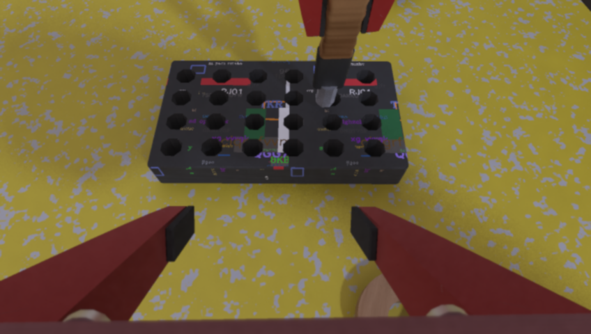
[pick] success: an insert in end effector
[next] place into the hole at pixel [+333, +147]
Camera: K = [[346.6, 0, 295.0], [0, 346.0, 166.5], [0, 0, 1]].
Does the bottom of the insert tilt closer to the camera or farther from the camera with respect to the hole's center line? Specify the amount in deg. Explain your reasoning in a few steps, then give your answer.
Bottom at [324, 99]
50 mm back along its center line: [334, 55]
If it were straight, that would be at [331, 39]
The difference has a component of 13.9 px closer to the camera
At about 1.34 px/mm, that's 13.9 / 1.34 = 10.4 mm
Its tail end leans asin(10.4 / 50) = 12° that way, so its bottom points farther from the camera
So: Farther, 12 degrees
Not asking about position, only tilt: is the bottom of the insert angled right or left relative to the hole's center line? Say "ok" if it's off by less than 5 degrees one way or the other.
ok
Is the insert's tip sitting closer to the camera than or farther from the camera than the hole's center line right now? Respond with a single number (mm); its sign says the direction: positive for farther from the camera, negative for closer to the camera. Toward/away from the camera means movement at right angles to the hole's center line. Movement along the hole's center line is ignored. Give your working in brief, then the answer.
Bottom at [324, 99], hole at [333, 147]
Gap along the axis ≈ 8.9 mm
Pushed straight in, it lands at [323, 108]
Its miss has a component of 37.9 px farther from the camera
Scale that way ≈ 1.24 px/mm
Offset = 37.9 / 1.24 = 30.6 mm
So: 30.6
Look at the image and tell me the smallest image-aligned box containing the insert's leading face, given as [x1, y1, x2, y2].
[316, 92, 333, 107]
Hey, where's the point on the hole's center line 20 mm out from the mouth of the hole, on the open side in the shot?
[337, 130]
